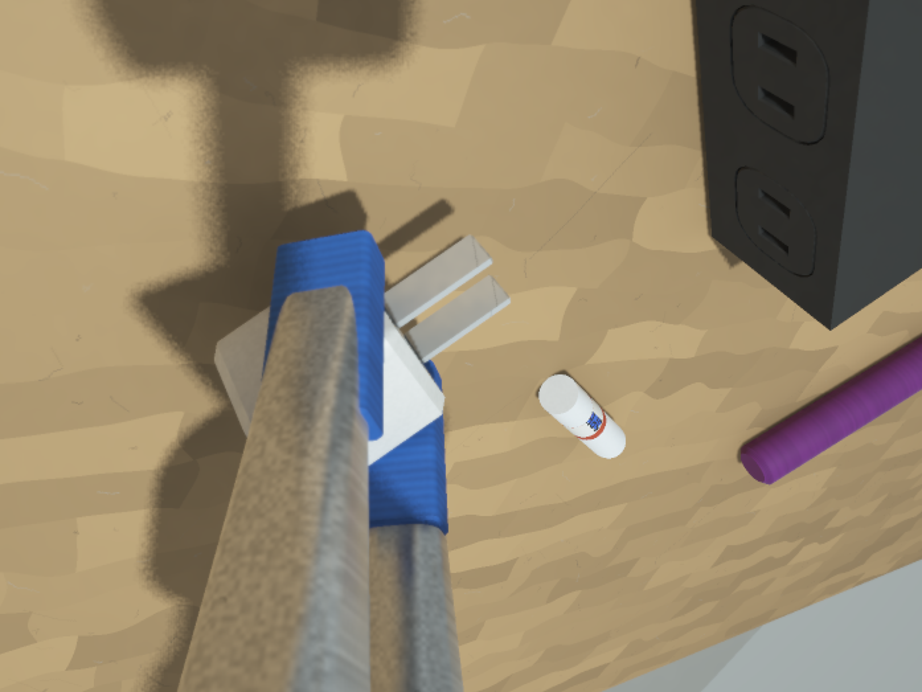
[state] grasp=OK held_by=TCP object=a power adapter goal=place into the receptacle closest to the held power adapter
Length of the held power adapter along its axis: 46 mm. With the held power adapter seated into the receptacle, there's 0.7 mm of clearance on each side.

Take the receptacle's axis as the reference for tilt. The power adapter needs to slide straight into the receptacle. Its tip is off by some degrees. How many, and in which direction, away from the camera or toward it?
2 degrees, toward the camera.
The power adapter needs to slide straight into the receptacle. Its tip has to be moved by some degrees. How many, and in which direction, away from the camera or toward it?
2 degrees, away from the camera.
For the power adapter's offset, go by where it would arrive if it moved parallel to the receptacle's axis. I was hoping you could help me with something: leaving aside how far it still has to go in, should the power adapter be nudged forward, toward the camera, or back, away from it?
back
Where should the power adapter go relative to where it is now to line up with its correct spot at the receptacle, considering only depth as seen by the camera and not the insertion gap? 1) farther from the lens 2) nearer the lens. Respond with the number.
1
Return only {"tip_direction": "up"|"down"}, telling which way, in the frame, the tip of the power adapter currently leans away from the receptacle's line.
{"tip_direction": "up"}
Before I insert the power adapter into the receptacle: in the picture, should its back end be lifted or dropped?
Lifted
